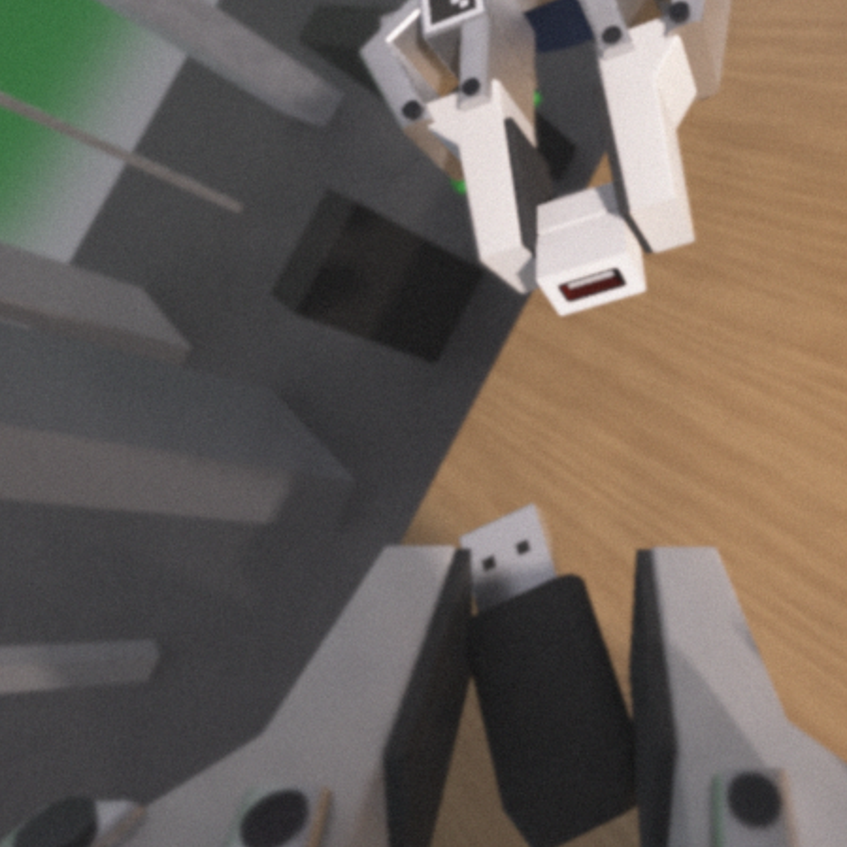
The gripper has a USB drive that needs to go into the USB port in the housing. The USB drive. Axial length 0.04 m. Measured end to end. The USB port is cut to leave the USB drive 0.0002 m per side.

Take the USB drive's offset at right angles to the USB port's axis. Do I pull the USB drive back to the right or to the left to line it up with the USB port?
right
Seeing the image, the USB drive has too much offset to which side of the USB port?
The left
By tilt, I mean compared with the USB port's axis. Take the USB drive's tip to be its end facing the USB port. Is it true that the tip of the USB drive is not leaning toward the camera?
No
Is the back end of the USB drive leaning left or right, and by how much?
Right, 16.9°
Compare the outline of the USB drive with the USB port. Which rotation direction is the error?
Clockwise
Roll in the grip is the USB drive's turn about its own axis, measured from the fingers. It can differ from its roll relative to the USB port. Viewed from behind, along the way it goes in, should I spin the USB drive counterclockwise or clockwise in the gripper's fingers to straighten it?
clockwise
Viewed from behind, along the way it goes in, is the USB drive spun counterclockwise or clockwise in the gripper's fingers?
counterclockwise
